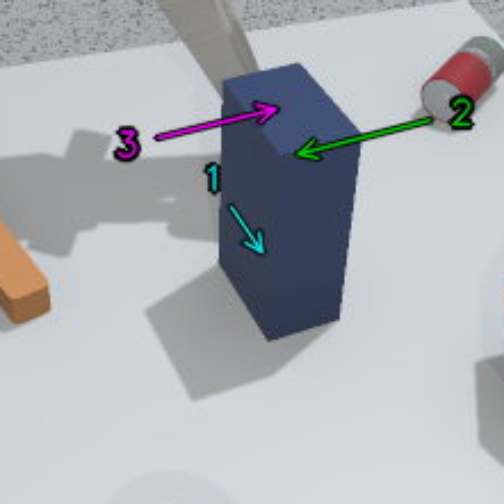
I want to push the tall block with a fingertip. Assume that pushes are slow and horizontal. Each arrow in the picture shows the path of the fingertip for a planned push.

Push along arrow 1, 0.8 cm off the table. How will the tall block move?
It slides along with almost no turn.
